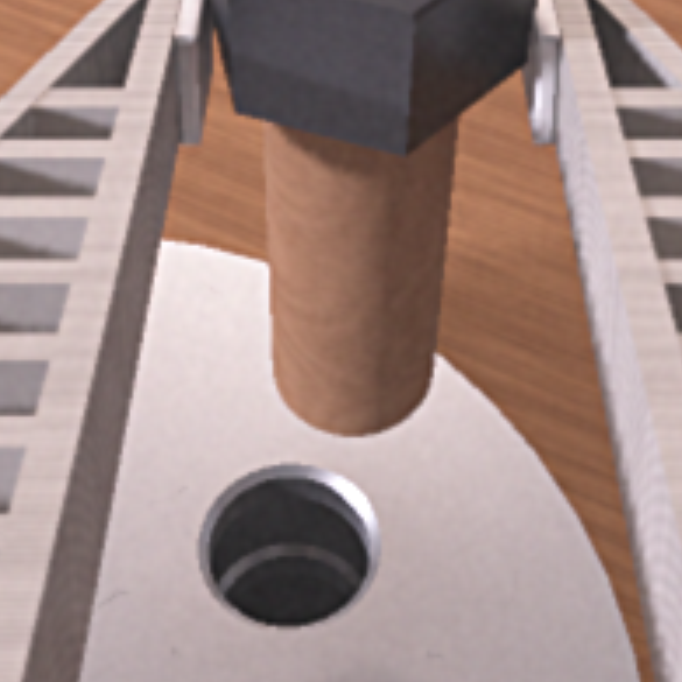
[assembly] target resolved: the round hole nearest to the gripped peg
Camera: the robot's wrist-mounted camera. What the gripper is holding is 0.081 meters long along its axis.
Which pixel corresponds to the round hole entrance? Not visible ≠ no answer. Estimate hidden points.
(289, 545)

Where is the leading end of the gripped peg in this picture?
(353, 372)

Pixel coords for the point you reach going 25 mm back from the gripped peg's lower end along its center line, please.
(356, 254)

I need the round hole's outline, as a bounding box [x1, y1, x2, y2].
[207, 472, 371, 623]

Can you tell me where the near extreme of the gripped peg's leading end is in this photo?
(353, 429)

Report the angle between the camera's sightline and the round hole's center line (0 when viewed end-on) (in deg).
27

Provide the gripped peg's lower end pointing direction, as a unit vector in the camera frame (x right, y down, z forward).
[-0.02, 0.63, 0.78]

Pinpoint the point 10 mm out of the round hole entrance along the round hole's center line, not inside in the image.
(288, 505)

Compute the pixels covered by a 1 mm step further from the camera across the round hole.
7.8

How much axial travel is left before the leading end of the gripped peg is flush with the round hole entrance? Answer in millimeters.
19.0 mm

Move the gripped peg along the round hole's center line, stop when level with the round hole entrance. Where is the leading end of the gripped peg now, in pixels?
(350, 454)

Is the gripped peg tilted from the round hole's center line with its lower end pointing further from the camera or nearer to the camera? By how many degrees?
2° further

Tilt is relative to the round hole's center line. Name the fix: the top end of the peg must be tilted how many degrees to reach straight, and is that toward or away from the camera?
2 degrees away from the camera

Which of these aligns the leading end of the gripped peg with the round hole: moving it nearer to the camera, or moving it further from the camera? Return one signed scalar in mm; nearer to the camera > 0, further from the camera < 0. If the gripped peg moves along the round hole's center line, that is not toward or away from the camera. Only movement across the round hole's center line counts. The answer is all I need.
12.2

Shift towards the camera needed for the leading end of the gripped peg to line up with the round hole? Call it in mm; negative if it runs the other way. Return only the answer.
12.2
